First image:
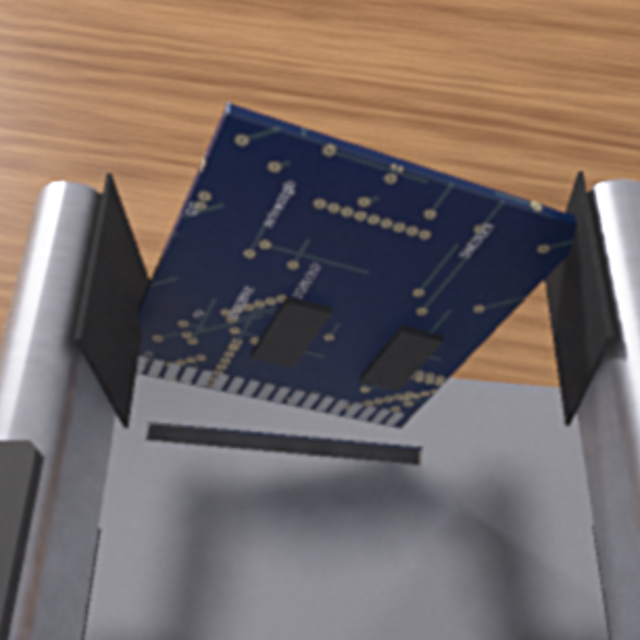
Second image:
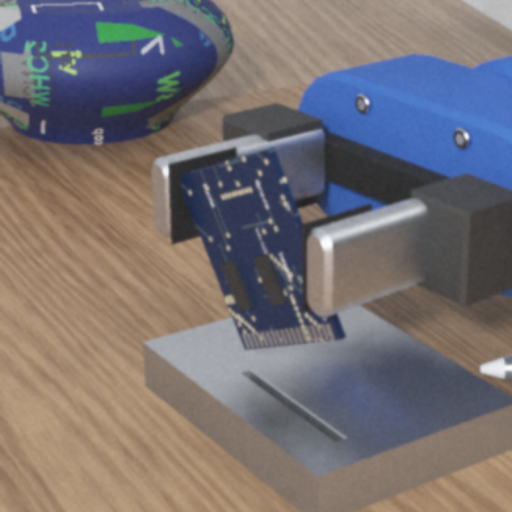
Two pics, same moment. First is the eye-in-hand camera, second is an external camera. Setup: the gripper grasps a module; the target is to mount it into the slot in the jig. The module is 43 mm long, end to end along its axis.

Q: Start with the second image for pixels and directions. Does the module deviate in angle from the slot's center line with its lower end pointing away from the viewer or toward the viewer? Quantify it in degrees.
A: 16 degrees toward

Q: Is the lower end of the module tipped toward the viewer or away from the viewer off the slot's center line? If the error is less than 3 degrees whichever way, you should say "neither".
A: Toward

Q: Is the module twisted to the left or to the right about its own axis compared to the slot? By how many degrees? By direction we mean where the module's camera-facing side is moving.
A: 6 degrees right

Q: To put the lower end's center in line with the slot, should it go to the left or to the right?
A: Left

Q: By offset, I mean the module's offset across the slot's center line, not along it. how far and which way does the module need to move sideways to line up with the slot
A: 0.6 mm left

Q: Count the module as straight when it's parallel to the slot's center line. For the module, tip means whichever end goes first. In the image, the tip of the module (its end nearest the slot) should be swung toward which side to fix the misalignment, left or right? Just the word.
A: left

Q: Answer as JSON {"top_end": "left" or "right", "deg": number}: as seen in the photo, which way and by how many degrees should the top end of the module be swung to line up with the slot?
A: {"top_end": "right", "deg": 20}

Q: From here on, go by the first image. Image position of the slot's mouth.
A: [282, 443]

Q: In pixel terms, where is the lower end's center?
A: [265, 396]

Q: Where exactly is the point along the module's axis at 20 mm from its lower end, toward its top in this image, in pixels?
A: [326, 308]

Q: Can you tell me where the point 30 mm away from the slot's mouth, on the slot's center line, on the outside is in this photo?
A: [263, 341]

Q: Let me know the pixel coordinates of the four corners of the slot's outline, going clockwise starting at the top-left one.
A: [148, 423], [420, 448], [419, 464], [145, 439]

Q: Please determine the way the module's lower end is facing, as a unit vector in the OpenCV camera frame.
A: [-0.42, 0.58, 0.70]

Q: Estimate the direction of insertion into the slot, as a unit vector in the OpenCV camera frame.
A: [0.00, 0.54, 0.84]

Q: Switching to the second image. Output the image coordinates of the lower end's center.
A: [293, 344]

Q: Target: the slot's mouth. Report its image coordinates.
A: [291, 403]

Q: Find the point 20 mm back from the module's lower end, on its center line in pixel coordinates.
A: [261, 261]

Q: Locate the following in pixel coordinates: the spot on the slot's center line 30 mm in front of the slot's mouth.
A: [290, 283]

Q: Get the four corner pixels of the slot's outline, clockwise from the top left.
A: [241, 372], [249, 369], [345, 437], [336, 440]

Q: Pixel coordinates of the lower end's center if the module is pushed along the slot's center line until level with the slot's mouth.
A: [293, 405]

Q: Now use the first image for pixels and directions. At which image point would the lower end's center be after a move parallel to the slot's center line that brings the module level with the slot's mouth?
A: [275, 443]
